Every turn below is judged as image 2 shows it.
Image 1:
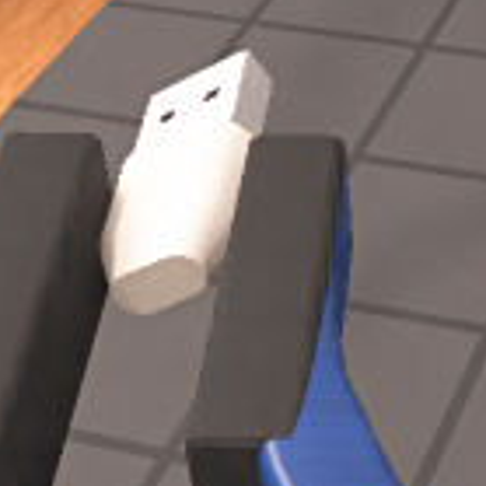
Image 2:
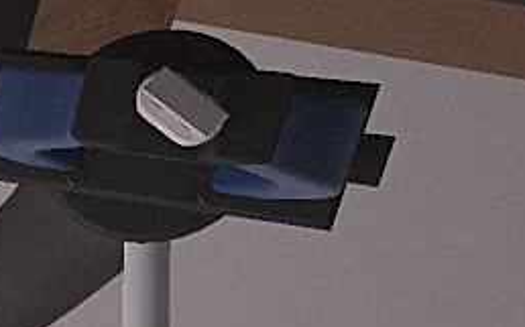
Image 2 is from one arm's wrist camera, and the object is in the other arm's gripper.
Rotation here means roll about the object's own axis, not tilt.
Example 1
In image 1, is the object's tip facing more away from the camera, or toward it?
Away

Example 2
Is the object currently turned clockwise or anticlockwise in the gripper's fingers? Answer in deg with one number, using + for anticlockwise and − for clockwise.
-30
